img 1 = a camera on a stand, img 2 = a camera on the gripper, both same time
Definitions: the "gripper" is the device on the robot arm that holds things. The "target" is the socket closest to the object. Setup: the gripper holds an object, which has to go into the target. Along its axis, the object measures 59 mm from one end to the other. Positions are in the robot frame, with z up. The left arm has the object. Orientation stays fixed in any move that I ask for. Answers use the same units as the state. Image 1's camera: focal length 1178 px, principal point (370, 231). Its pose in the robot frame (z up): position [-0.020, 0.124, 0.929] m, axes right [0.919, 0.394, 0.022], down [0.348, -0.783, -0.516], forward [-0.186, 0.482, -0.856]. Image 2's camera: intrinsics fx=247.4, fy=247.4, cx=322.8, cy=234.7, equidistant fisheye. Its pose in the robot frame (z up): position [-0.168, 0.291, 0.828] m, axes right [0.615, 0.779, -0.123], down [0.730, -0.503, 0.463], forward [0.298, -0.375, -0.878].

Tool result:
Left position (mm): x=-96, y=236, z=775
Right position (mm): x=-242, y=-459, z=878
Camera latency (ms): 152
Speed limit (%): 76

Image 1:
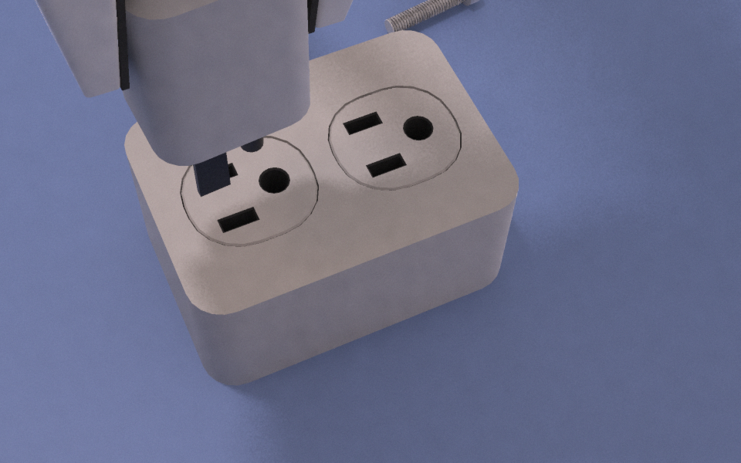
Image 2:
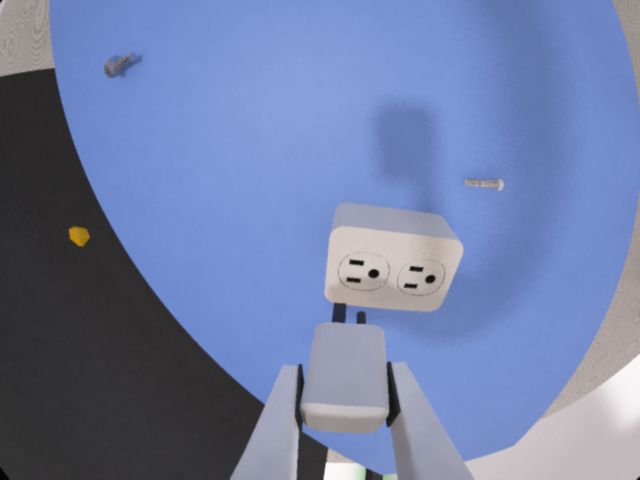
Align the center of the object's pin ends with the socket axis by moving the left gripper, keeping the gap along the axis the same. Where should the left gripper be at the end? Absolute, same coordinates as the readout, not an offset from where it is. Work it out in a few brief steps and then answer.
Now at x=-96, y=236, z=775
Move by x=-1, y=10, z=0
x: -96 - 1 = -97
y: 236 + 10 = 246
z: 775 + 0 = 775
Final answer: x=-97, y=246, z=775
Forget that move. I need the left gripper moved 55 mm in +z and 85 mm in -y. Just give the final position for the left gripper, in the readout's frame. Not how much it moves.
x=-96, y=151, z=830
